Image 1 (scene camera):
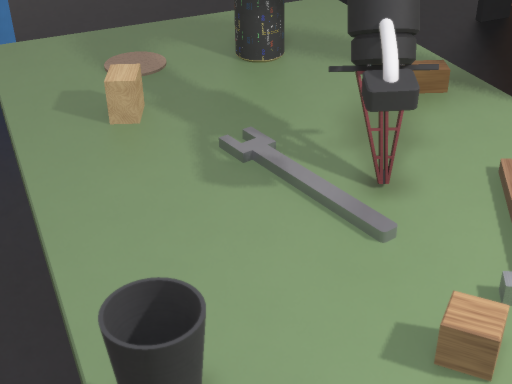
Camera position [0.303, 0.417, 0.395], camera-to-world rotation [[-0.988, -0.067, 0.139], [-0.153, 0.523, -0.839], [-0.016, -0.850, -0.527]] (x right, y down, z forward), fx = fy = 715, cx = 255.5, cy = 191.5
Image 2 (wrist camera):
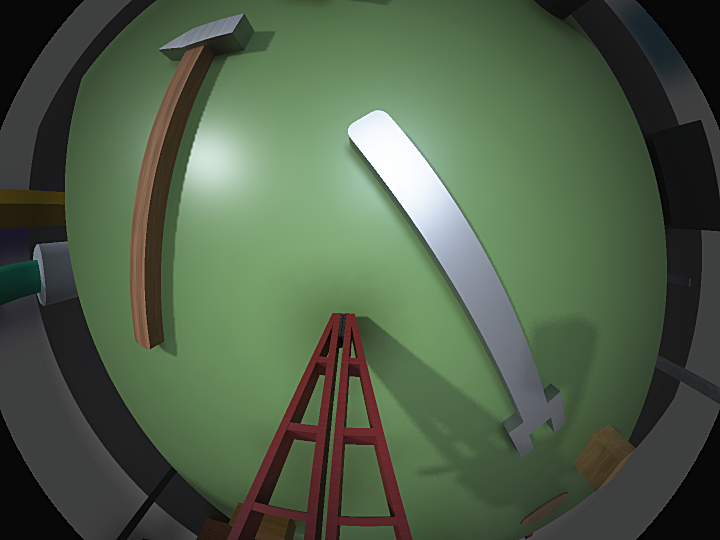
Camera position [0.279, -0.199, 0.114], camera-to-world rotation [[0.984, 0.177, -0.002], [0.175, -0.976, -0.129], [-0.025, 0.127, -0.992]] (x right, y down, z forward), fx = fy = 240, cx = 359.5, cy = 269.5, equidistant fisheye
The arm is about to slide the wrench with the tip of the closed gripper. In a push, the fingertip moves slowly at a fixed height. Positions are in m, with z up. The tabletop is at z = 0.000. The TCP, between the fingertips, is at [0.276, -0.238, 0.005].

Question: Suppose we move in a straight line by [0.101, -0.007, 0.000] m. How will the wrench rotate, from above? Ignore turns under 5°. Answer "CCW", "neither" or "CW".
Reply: neither
